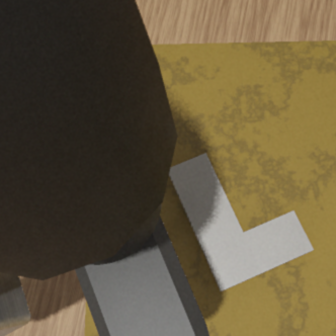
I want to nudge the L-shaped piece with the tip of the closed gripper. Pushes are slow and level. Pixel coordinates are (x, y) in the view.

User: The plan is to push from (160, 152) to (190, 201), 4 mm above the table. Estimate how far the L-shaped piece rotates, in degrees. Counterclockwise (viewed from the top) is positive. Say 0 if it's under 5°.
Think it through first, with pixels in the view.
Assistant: In the view, it goes mostly down.
The center of mass is at (231, 227).
The push's line passes left of the center of mass.
Pushing down, left of the center of mass, turns it counterclockwise.
Answer: 8
